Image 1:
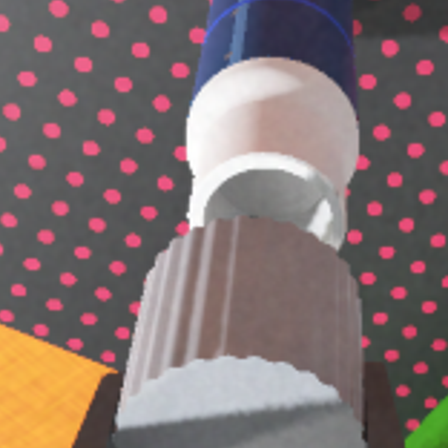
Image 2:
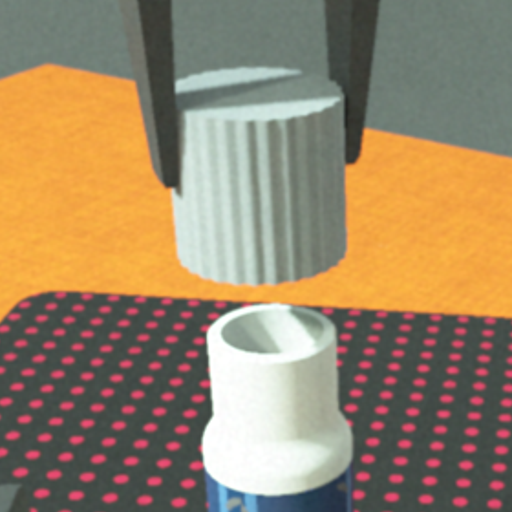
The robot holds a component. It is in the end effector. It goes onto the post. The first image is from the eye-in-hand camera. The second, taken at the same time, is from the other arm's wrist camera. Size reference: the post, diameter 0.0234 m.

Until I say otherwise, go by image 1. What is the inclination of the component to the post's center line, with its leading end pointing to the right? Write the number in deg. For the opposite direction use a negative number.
0
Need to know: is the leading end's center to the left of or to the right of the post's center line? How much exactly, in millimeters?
1 mm left
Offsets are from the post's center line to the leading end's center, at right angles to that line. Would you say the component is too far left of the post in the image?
Yes
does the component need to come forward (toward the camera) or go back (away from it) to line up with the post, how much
forward, 3 mm
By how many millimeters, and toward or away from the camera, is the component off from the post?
3 mm away from the camera.
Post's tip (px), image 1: (267,223)
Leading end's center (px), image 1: (252,306)
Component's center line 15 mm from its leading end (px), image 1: (246,378)
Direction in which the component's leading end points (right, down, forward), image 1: [-0.05, -0.61, 0.79]
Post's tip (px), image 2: (272,330)
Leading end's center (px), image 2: (263,250)
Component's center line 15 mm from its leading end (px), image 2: (258,169)
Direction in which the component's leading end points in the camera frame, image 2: [-0.03, 0.86, 0.50]
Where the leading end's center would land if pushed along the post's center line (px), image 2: (268,337)
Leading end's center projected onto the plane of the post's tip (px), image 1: (258,237)
